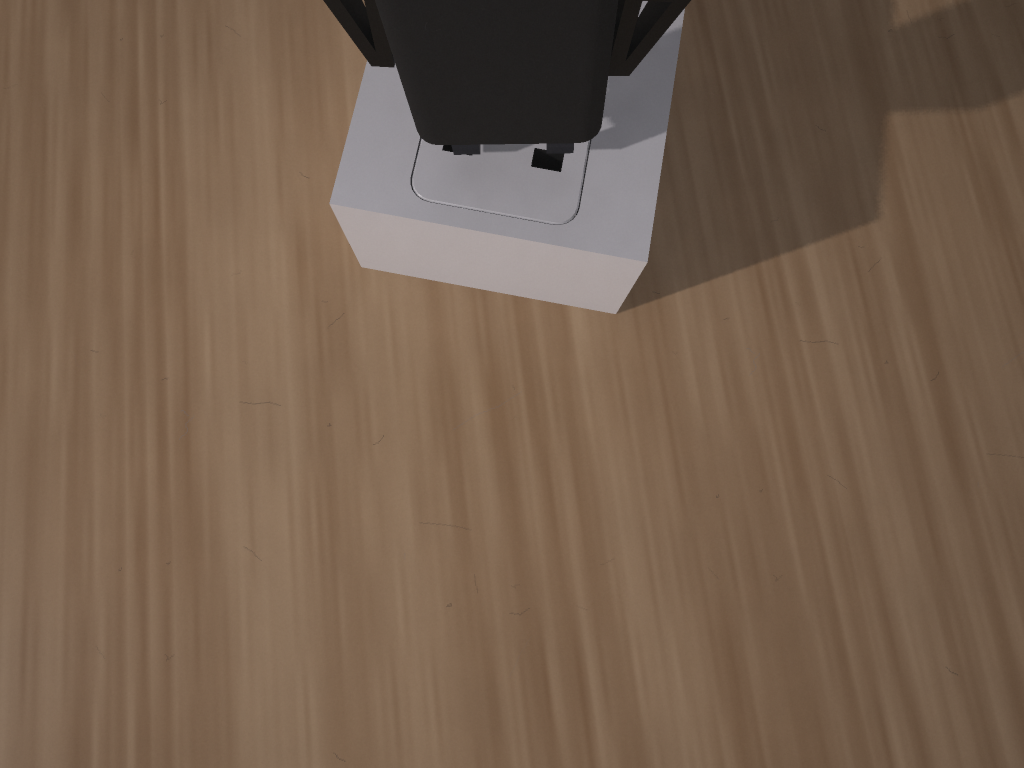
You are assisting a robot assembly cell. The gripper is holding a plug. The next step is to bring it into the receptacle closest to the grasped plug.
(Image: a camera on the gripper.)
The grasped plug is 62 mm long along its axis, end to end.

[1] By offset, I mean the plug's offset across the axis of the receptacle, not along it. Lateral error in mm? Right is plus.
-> 2 mm

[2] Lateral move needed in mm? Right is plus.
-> -2 mm

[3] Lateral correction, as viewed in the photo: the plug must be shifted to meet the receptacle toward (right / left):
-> Left

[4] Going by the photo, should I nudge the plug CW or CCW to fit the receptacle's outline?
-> Nudge it 9° CW.

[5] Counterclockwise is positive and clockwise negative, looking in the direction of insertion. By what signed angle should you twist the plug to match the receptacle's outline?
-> -9°

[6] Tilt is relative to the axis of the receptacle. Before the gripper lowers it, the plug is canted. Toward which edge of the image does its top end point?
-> Left

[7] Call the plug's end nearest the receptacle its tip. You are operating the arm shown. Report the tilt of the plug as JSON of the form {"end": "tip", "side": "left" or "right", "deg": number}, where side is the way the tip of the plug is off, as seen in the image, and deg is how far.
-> {"end": "tip", "side": "right", "deg": 5}

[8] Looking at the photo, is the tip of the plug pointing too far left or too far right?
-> It's pointing too far right.

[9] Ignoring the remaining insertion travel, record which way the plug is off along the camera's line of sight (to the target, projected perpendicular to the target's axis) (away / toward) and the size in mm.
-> Toward, 1 mm

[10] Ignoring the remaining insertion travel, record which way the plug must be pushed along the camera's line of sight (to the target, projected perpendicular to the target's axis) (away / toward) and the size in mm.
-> Away, 1 mm

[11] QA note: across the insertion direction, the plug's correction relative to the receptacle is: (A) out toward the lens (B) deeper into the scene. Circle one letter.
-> B
